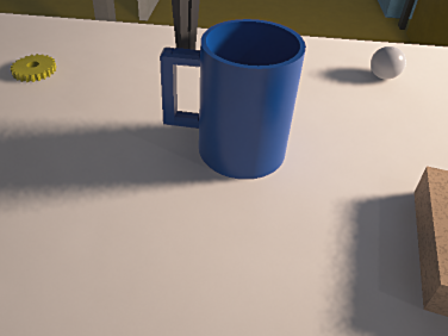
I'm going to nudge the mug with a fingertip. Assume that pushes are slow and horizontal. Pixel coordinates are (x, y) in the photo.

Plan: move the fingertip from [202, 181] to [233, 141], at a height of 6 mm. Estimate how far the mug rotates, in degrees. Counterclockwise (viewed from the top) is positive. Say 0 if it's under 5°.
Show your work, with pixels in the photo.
In the photo, it goes mostly up.
The center of mass is at [237, 105]. Projected to the push's height, it's at [233, 141].
The push's line passes through the center of mass.
Pushing up, through the center of mass, slides it with almost no turn.
Answer: 0
